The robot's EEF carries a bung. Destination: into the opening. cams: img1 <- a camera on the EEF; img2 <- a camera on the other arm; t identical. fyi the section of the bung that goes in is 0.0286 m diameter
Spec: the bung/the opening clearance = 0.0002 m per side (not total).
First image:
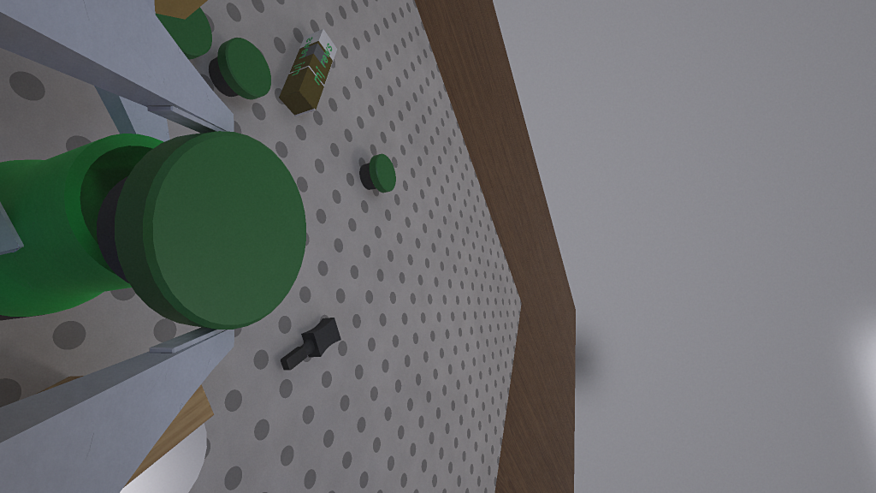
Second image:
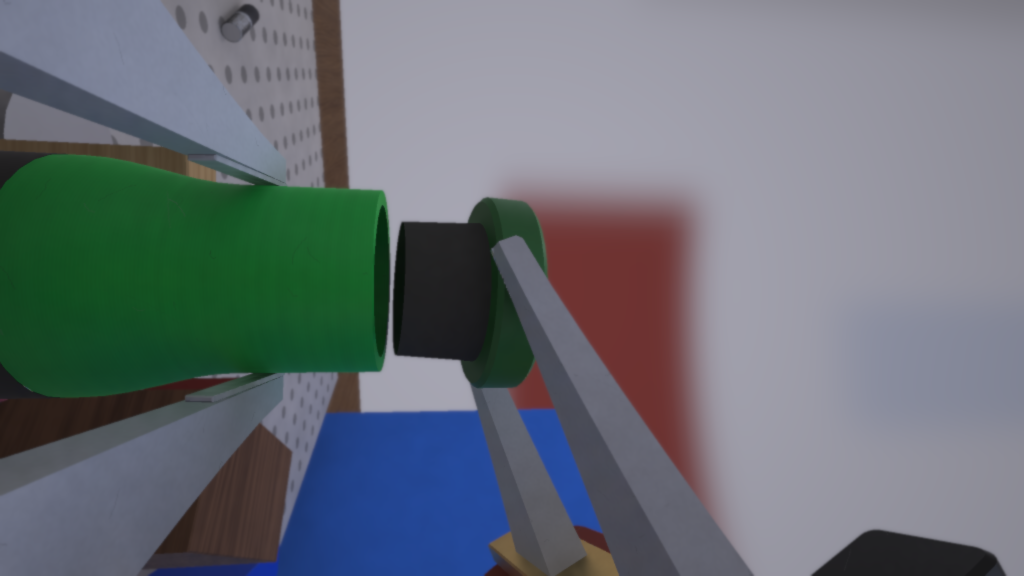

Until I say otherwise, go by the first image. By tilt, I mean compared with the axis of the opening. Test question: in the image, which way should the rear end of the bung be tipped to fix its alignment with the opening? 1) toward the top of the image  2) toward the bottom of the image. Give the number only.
1

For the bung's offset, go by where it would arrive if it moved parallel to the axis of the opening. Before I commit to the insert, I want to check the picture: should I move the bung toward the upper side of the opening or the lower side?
Move it toward the upper side in the picture.

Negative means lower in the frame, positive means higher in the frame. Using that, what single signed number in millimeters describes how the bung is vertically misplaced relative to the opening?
-5.3 mm
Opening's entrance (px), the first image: (152, 208)
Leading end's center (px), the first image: (162, 230)
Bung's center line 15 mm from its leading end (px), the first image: (209, 230)
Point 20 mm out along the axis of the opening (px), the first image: (213, 192)
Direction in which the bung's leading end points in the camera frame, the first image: [-0.92, -0.02, 0.40]
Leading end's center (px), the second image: (398, 288)
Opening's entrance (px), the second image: (382, 281)
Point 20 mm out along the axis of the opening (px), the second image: (486, 282)
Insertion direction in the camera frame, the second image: [-0.99, -0.01, -0.15]
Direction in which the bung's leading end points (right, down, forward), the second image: [-0.95, -0.05, -0.29]
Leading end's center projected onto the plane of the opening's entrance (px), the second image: (385, 288)
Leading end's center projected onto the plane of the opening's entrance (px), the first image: (154, 232)
